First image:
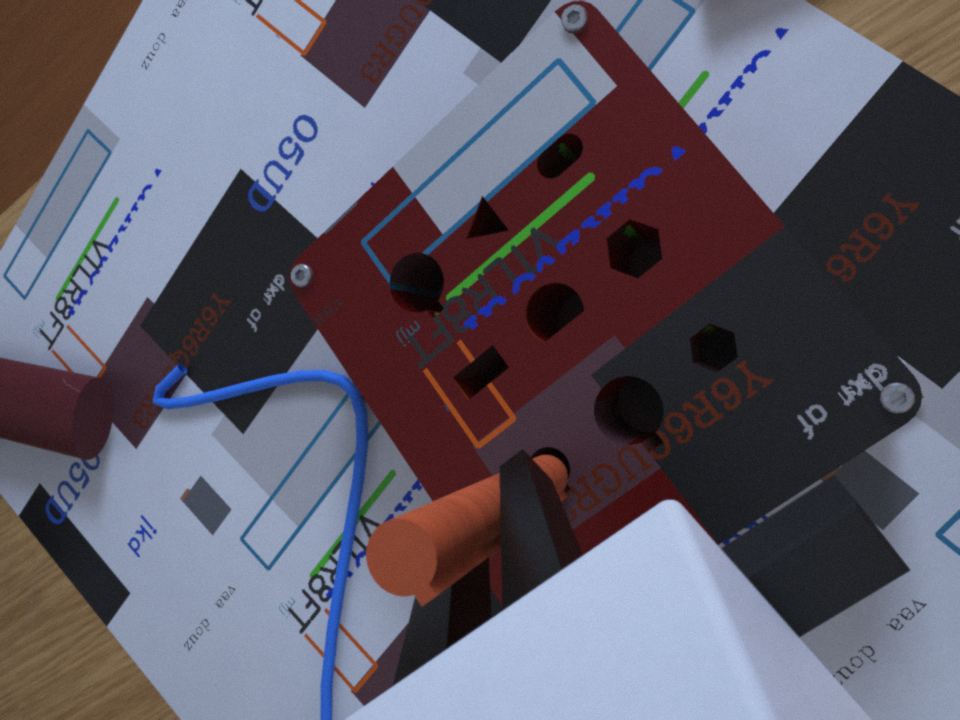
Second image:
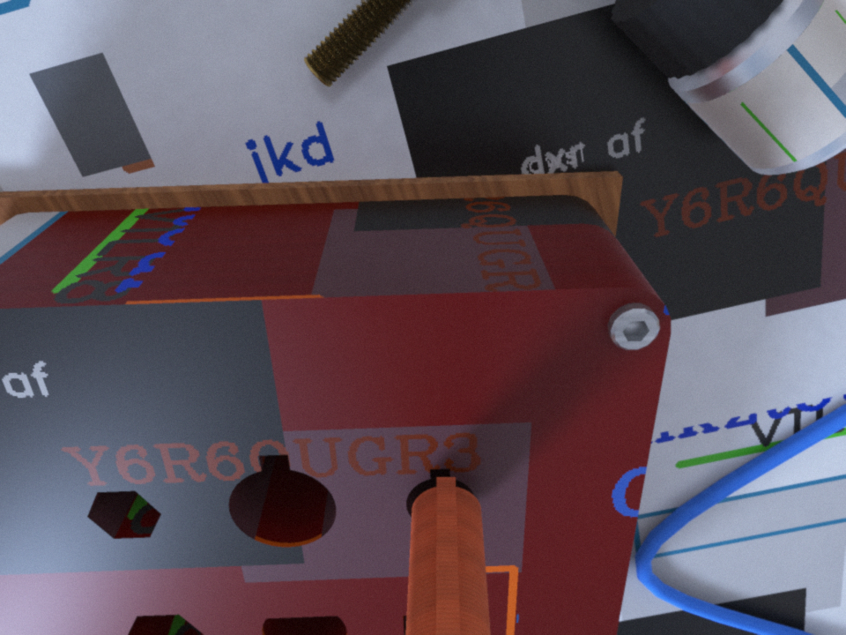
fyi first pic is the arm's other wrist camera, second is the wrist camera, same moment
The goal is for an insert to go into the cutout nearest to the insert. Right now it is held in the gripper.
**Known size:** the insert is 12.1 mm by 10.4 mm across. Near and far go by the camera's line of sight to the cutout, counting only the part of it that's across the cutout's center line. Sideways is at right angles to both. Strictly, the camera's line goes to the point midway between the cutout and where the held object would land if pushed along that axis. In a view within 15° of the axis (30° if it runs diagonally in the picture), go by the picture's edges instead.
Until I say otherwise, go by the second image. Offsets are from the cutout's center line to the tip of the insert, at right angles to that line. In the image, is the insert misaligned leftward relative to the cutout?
No
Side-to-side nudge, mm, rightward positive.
-1 mm
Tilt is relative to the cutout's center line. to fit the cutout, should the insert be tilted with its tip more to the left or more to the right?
left
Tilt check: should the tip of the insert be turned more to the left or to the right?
left
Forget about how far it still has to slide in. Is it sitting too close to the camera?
Yes
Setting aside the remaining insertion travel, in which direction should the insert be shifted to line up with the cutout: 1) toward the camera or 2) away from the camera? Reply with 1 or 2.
2
